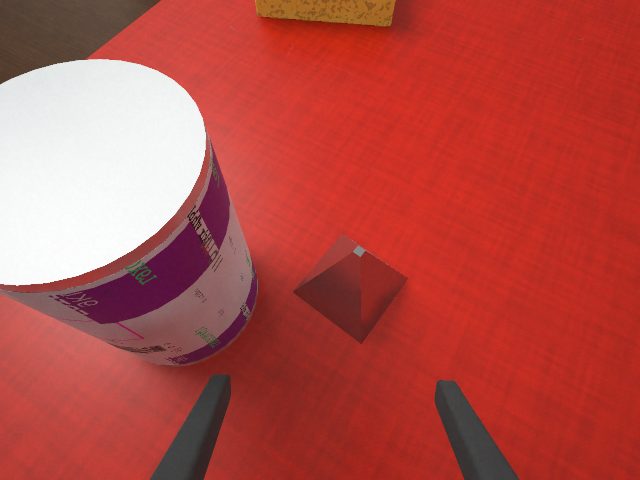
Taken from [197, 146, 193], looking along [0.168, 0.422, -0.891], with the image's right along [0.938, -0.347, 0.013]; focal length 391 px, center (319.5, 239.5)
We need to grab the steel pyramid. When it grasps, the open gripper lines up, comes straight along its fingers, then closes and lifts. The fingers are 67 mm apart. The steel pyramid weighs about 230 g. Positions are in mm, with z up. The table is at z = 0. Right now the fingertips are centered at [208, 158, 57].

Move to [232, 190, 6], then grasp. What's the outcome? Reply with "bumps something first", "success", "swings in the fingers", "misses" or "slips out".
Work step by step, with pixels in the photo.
Open fingertips: [282, 313] and [418, 317]
Their height above the table: 6 mm
Way in: clear.
The fingers overlap it by 8 mm from their tips.
They meet a corner or a slope.
That's too steep for friction to hold.
Answer: slips out
